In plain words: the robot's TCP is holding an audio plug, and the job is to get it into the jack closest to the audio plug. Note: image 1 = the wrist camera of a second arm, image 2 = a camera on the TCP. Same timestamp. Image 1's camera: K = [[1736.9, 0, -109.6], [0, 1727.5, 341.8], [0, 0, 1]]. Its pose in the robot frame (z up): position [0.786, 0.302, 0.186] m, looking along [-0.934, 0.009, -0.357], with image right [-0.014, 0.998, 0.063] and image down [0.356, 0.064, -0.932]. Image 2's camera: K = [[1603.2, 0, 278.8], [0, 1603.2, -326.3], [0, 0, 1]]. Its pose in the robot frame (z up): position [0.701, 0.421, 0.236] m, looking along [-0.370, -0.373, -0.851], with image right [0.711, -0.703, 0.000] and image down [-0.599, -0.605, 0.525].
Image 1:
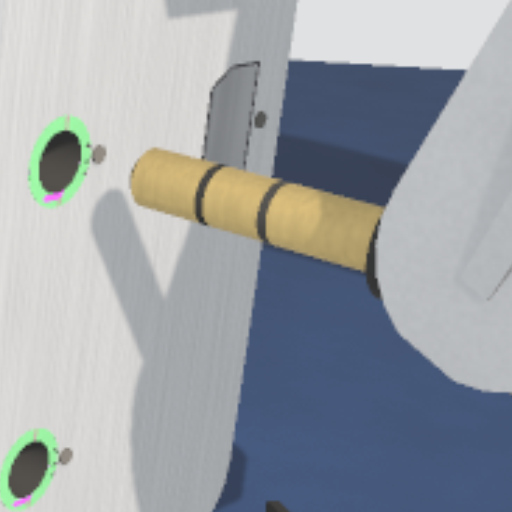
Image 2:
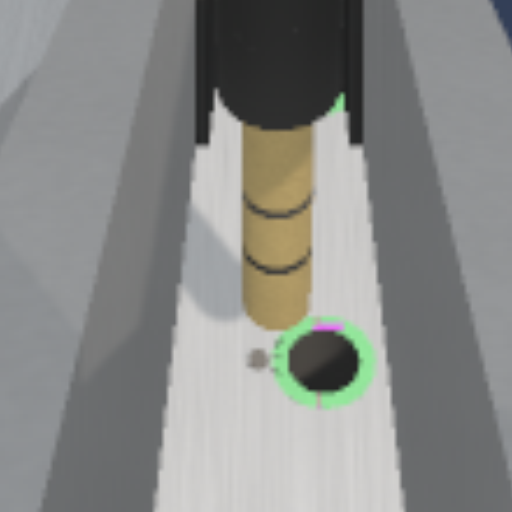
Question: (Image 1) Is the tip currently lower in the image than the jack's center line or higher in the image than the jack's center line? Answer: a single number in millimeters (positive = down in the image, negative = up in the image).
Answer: -1.1
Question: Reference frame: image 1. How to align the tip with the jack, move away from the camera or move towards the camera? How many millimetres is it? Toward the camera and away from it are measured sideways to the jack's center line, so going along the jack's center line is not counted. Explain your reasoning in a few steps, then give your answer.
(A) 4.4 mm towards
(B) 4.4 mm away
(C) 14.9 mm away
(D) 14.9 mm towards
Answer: Image 1: tip at (143, 175), jack at (59, 162)
Image 2: tip at (276, 307), jack at (323, 361)
Let g be the gap along the axis, d the offset away from image 1's camera, and s the offset downward in image 1
s ≈ -1.1 mm
In image 1 it looks 8.8 mm out along the axis: 0.79 g + 0.61 d = 8.8
In image 2 it looks -4.5 mm across the axis (right is positive): -0.96 d + 0.27 s = -4.5
Solving: g = 7.8 mm, d = 4.4 mm
Answer: A
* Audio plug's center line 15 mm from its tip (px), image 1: (262, 208)
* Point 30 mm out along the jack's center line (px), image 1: (301, 233)
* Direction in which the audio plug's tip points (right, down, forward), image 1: [-0.70, -0.29, 0.66]
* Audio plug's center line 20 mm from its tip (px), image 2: (277, 163)
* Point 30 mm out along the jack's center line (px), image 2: (328, 144)
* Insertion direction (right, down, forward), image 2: [0.00, 0.85, 0.53]
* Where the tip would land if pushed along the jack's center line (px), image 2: (276, 358)
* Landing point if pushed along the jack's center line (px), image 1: (86, 158)
